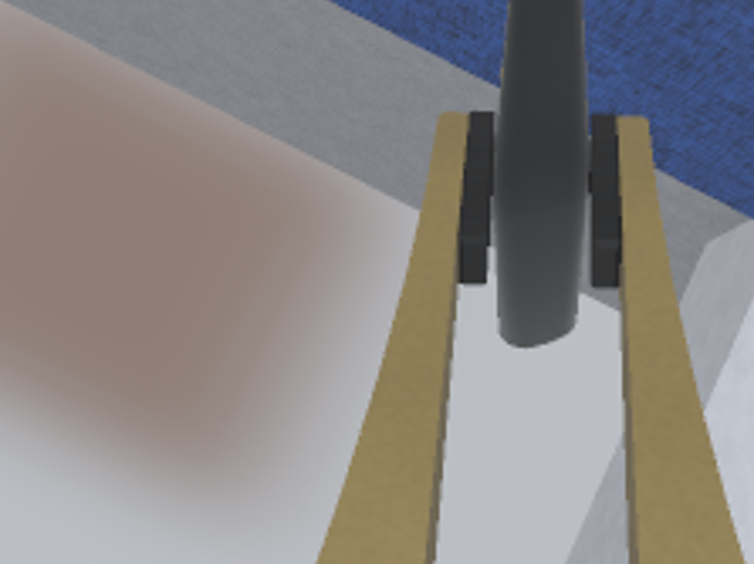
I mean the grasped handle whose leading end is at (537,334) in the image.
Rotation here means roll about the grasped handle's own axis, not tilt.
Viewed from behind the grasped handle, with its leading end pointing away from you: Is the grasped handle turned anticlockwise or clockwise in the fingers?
anticlockwise

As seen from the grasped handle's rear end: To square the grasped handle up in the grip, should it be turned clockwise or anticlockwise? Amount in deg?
clockwise, 17°

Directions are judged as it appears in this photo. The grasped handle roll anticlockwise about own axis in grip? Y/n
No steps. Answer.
yes
